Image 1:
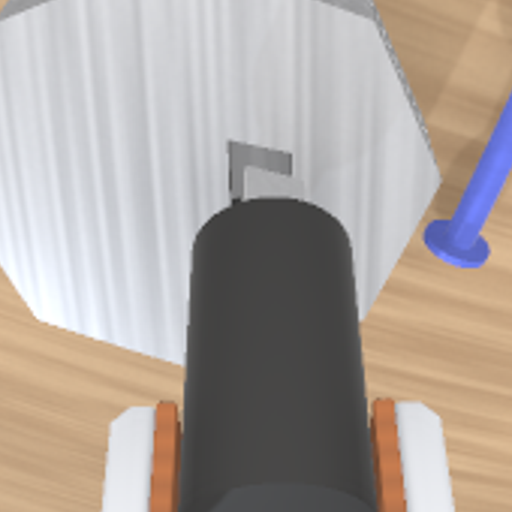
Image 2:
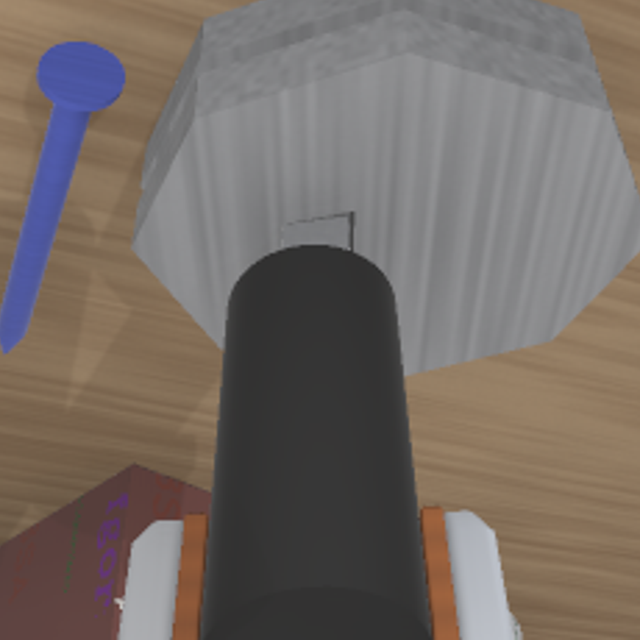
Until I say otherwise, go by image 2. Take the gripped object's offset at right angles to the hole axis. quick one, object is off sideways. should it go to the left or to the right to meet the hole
to the right

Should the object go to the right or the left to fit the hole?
It should go to the right.

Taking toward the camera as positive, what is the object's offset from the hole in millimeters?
1.1 mm

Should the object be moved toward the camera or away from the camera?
away from the camera

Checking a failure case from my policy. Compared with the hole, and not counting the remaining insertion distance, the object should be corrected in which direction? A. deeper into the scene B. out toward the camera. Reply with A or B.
A

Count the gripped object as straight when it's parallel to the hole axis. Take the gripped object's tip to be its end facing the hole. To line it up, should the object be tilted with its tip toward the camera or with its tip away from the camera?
Tilt it 10.9° with its tip toward the camera.

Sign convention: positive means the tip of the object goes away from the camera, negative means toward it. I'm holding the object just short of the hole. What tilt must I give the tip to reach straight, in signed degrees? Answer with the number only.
-10.9

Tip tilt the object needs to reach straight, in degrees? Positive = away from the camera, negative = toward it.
-10.9°

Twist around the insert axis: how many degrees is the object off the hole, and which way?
6.1°, clockwise
